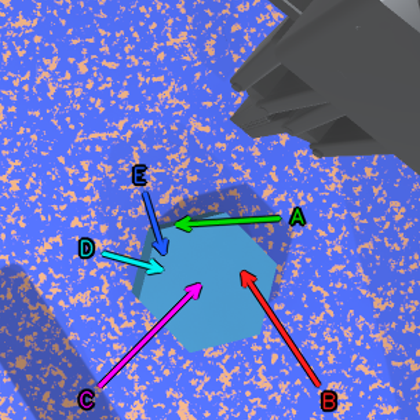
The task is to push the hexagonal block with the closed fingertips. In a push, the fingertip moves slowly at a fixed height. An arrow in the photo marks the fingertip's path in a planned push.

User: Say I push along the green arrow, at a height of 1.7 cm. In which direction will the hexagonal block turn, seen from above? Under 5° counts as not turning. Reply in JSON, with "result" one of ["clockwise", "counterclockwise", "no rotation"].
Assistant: {"result": "counterclockwise"}
